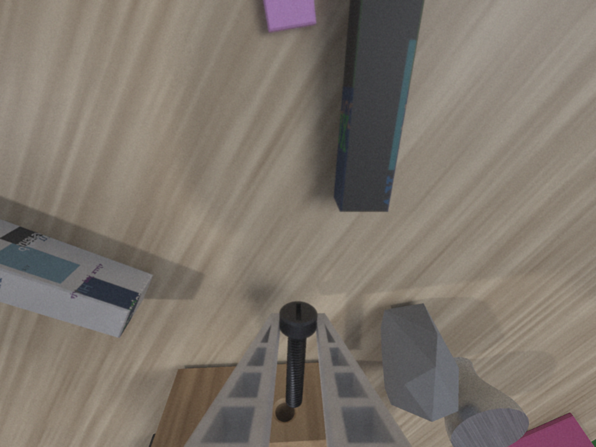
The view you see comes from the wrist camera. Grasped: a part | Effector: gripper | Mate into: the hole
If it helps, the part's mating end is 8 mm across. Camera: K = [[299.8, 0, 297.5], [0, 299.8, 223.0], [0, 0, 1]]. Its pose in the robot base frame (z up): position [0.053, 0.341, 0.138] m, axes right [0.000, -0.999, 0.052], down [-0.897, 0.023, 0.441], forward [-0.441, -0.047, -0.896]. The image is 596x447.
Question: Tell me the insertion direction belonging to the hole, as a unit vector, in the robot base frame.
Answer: [-1.00, 0.00, 0.00]

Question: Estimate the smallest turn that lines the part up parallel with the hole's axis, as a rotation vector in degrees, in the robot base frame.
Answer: [0, -4, 3]

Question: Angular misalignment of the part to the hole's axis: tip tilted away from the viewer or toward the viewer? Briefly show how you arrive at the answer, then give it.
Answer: Tip at (293, 400)
30 mm back along its center line: (296, 350)
If it were straight, that would be at (293, 354)
The difference has a component of 4.5 px away from the viewer
At about 1.98 px/mm, that's 4.5 / 1.98 = 2.3 mm
Its back end leans asin(2.3 / 30) = 4° that way, so its tip points toward the viewer
Answer: toward

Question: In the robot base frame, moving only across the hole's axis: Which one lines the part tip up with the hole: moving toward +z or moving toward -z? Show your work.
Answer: Move to the right ≈ -4.3 mm, along [0.00, -1.00, 0.01]
Move away from the viewer ≈ 2.1 mm, along [0.00, -0.01, -1.00]
z: -4.3 × 0.01 + 2.1 × -1.0 = -2.1 mm
Answer: -z

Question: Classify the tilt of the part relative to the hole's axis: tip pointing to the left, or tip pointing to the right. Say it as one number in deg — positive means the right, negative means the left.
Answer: -3

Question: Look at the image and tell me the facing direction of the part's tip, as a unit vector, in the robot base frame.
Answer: [-1.00, 0.05, 0.08]

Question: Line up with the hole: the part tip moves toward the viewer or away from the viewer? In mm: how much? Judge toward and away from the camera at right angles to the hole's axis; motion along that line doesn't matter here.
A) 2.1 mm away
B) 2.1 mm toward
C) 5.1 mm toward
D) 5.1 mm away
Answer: A

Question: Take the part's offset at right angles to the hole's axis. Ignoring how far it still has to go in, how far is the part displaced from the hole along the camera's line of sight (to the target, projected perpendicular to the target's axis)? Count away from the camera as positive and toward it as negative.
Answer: -2.1 mm

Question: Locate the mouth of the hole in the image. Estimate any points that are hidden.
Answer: (284, 410)

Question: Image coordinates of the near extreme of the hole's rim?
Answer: (285, 420)

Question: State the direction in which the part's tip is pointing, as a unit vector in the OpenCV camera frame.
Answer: [-0.04, 0.93, 0.37]

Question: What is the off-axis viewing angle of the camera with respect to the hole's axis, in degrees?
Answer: 32

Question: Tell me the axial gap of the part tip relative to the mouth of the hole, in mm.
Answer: 10.1

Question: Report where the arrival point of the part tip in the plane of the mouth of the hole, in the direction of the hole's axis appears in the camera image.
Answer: (294, 414)
